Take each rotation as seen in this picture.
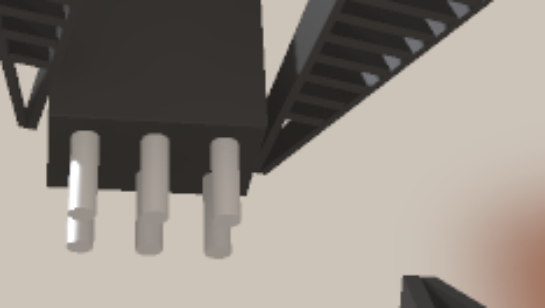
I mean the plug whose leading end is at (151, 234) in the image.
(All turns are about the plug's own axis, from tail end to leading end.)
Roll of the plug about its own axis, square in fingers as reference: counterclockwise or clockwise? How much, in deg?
16° counterclockwise
